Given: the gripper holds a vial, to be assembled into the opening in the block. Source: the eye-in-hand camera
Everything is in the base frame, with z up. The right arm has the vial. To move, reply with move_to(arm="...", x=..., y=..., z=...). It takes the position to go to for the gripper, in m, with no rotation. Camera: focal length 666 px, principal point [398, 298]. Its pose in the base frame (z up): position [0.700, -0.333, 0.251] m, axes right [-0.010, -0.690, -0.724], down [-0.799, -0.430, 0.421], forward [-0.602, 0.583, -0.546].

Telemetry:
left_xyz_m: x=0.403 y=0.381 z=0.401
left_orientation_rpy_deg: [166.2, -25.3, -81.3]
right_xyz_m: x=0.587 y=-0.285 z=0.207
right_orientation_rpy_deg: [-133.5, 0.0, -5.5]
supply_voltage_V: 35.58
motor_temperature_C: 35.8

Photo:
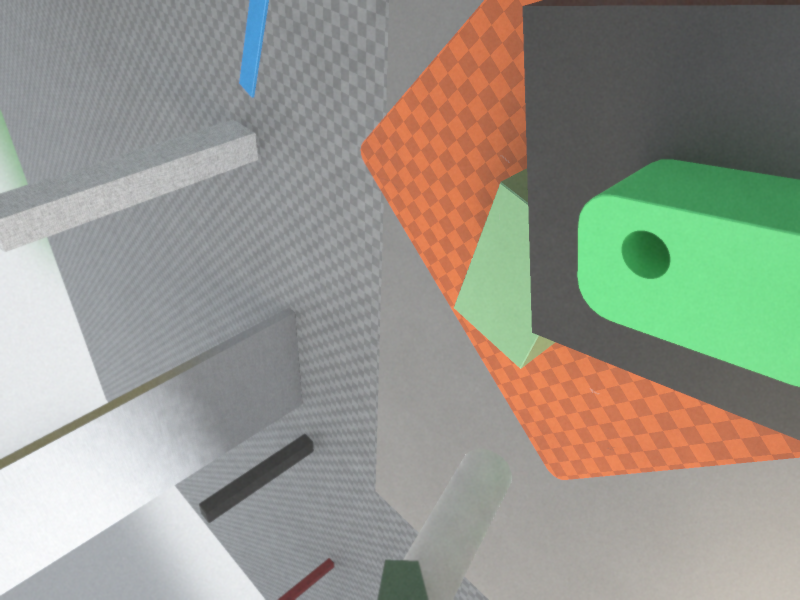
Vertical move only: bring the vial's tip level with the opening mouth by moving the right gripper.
move_to(arm="right", x=0.587, y=-0.285, z=0.158)
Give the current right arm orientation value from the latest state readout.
[-133.5, 0.0, -5.5]
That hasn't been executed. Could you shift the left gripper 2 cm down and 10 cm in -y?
move_to(arm="left", x=0.403, y=0.281, z=0.381)
